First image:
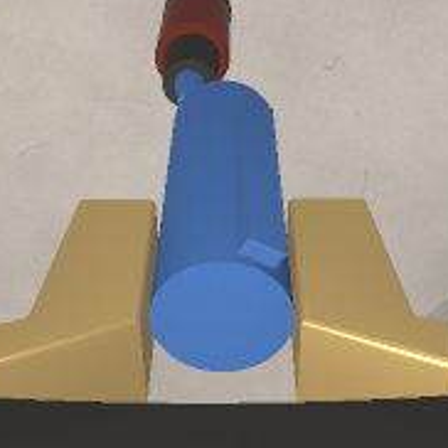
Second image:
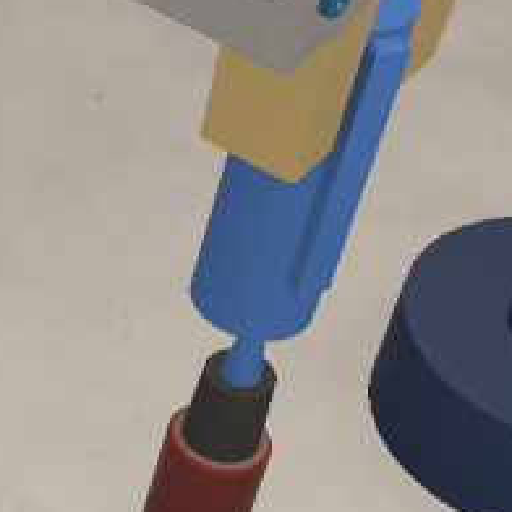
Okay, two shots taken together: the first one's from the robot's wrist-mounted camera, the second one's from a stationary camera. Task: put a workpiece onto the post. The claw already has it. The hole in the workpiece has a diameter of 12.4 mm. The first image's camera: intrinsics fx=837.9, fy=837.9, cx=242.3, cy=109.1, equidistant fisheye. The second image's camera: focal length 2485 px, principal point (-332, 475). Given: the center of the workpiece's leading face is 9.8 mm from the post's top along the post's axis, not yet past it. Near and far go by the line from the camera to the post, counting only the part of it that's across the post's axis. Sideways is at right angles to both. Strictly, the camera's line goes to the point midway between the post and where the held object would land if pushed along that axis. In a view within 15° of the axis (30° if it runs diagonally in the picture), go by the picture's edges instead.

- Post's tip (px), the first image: (187, 103)
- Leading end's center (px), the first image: (224, 125)
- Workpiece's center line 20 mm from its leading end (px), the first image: (223, 189)
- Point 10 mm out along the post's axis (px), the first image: (184, 129)
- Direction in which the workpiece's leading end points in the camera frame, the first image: [-0.01, -0.43, 0.90]
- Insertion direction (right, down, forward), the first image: [-0.01, -0.43, 0.90]
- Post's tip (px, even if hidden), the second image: (254, 329)
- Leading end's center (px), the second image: (251, 300)
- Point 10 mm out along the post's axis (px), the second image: (272, 273)
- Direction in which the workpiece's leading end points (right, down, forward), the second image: [-0.07, 0.69, 0.72]
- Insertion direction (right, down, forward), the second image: [-0.07, 0.69, 0.72]
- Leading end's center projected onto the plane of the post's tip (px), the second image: (234, 355)
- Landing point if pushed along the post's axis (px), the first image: (224, 100)
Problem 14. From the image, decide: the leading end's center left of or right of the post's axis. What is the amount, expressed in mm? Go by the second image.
1.5 mm left
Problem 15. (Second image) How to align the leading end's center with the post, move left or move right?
Right
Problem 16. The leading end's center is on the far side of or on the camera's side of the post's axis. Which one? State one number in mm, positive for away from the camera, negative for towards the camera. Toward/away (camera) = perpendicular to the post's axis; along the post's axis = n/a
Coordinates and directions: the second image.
-6.2
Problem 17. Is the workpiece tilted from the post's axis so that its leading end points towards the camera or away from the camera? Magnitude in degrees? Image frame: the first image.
0°
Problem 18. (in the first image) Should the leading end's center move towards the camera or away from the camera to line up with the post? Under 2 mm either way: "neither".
neither
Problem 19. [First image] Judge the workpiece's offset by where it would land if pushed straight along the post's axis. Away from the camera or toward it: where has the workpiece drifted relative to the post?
Toward it
